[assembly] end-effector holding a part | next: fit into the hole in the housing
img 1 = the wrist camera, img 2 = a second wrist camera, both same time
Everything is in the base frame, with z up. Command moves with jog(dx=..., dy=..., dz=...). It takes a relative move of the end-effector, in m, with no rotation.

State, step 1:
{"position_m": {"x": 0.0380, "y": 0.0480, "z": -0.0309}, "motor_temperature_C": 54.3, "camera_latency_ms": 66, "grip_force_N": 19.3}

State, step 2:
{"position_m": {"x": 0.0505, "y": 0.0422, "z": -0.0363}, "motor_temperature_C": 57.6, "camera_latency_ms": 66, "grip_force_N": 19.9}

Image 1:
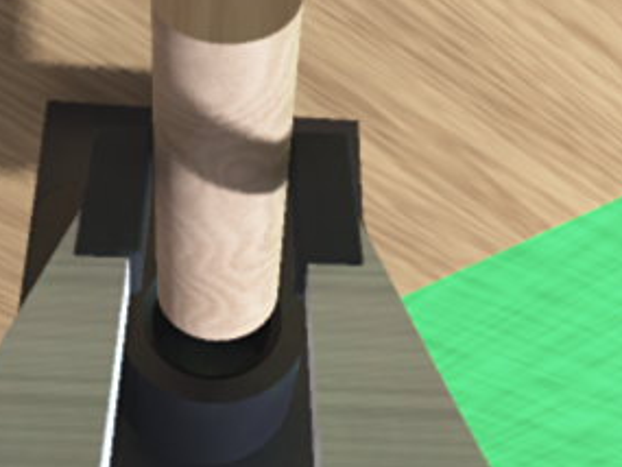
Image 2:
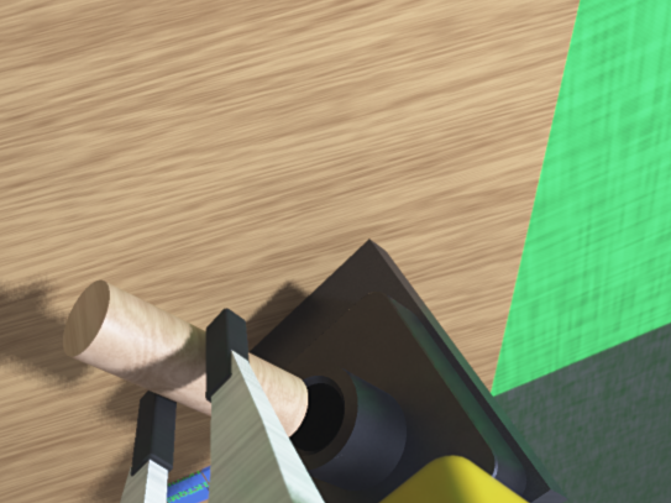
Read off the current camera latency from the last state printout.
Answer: 66 ms

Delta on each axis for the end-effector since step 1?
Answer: {"x": 0.0125, "y": -0.0058, "z": -0.0054}
